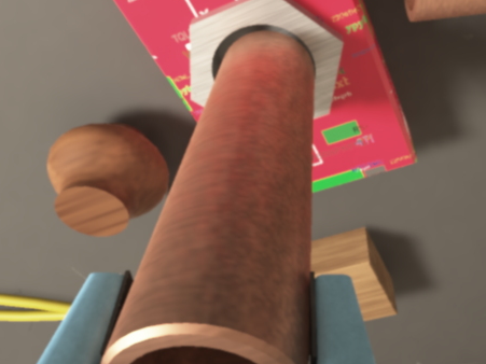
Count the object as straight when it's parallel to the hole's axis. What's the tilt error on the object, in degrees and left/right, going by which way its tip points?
2° right
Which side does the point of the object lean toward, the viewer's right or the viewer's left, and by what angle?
The viewer's right, 2°
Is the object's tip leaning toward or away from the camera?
It's leaning away from the camera.
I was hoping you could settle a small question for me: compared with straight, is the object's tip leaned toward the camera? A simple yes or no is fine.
No
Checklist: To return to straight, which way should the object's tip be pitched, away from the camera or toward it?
The tip should be pitched 6° toward the camera.
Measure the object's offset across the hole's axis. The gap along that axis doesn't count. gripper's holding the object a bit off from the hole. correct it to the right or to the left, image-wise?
to the left
